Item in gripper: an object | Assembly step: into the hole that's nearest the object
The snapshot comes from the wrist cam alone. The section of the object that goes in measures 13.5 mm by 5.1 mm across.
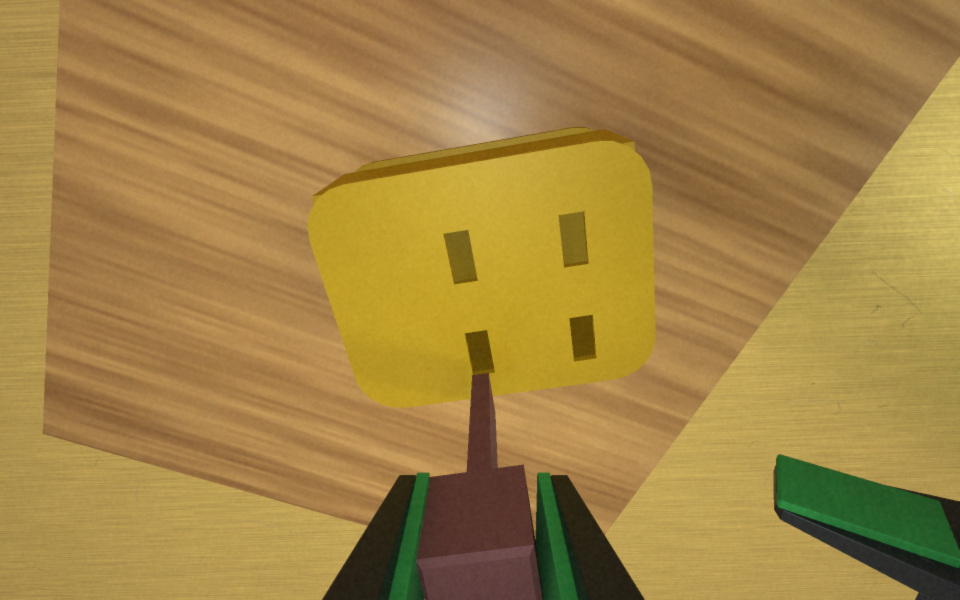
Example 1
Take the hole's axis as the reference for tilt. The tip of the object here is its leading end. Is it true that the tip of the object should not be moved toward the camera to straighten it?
No

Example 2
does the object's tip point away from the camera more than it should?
yes

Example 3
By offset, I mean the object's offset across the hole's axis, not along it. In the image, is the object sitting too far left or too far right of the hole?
Right

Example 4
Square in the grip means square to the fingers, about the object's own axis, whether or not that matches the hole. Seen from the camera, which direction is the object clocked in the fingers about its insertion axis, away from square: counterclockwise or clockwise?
counterclockwise

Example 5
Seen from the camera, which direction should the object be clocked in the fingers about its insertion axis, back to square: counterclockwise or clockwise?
clockwise

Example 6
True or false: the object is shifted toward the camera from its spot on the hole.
False

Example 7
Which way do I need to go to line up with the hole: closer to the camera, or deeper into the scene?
Closer to the camera.
